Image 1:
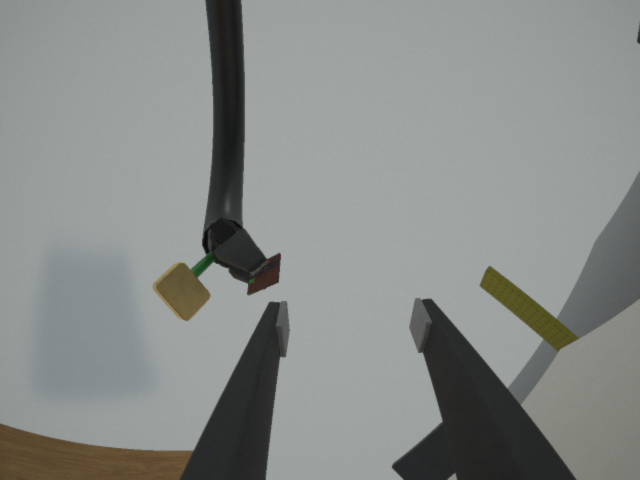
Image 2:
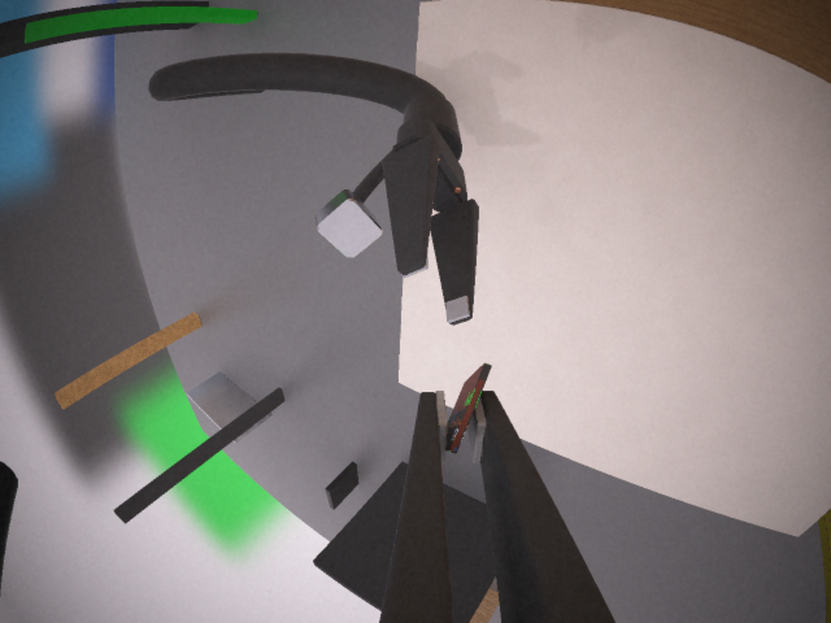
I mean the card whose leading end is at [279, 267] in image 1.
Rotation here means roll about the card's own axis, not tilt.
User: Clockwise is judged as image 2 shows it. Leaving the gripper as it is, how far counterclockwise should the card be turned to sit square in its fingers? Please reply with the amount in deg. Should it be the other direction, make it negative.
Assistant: 24
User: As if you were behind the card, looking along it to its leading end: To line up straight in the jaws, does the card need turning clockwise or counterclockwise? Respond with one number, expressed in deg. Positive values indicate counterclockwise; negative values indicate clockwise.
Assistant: 24
